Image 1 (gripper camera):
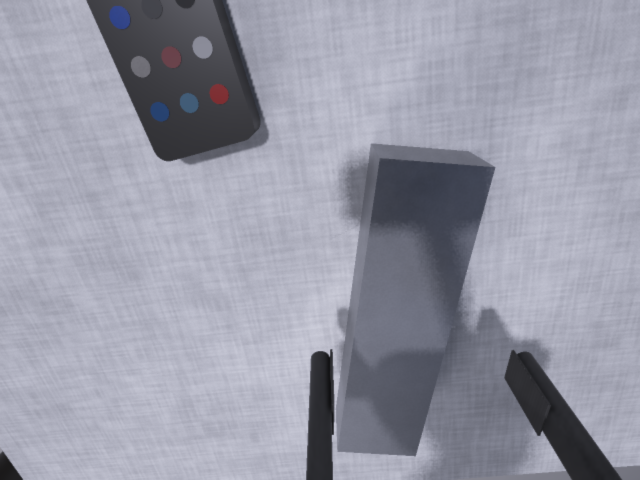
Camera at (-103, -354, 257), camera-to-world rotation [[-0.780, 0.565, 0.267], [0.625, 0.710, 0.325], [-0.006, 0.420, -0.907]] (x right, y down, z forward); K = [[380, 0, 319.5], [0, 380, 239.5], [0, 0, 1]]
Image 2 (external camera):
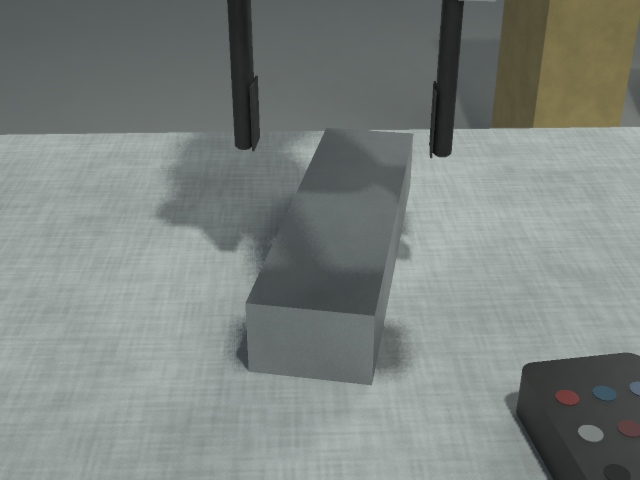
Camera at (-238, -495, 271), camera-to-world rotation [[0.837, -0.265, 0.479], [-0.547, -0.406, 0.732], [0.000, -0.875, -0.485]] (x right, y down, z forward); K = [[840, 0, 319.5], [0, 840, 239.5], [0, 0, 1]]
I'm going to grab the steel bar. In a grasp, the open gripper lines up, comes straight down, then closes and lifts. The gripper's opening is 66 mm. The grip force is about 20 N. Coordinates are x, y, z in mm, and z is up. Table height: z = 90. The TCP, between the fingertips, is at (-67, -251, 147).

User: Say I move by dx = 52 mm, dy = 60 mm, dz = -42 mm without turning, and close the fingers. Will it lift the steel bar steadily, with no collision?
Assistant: No
